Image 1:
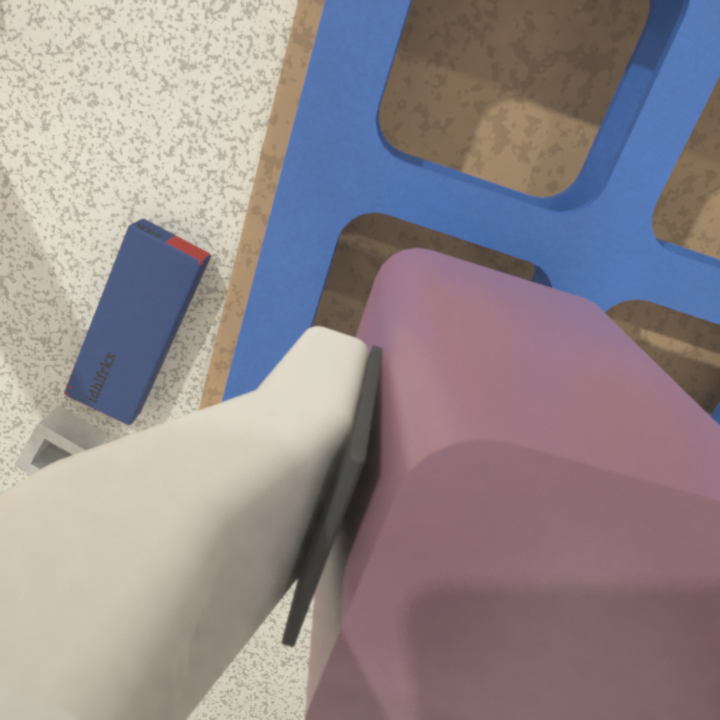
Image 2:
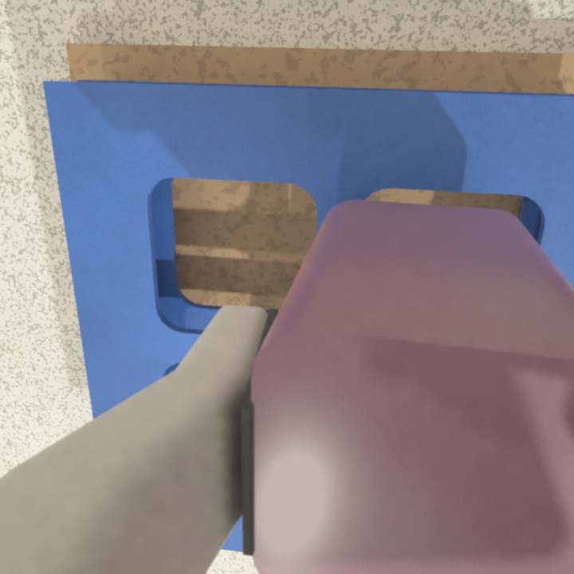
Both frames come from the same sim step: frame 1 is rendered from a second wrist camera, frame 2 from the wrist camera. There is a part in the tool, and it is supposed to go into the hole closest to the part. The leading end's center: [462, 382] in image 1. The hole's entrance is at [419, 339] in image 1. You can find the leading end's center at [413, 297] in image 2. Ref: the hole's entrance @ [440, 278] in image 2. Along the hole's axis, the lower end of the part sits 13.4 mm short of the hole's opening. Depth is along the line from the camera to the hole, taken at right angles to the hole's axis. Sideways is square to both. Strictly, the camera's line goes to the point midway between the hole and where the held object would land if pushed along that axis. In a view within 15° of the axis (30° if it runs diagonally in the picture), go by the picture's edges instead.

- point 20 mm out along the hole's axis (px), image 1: [423, 384]
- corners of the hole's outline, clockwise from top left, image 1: [348, 201], [565, 273], [480, 457], [288, 398]
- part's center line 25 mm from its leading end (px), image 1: [489, 461]
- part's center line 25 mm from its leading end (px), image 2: [416, 355]
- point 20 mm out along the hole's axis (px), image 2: [454, 314]
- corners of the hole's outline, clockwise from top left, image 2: [359, 186], [551, 196], [514, 361], [346, 346]
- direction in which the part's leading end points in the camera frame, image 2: [0.20, -0.38, 0.90]
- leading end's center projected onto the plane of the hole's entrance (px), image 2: [407, 274]
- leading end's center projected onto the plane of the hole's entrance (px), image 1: [456, 352]
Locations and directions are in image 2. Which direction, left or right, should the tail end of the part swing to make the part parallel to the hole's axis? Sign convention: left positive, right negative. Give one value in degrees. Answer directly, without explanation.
-4
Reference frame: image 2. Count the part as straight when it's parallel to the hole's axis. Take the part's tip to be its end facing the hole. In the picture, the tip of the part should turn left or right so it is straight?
left
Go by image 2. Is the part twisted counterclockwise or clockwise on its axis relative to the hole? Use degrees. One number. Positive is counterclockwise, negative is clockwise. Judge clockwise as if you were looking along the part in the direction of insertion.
0
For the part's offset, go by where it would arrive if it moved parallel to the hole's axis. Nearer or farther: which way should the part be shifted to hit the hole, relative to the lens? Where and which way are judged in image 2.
Farther
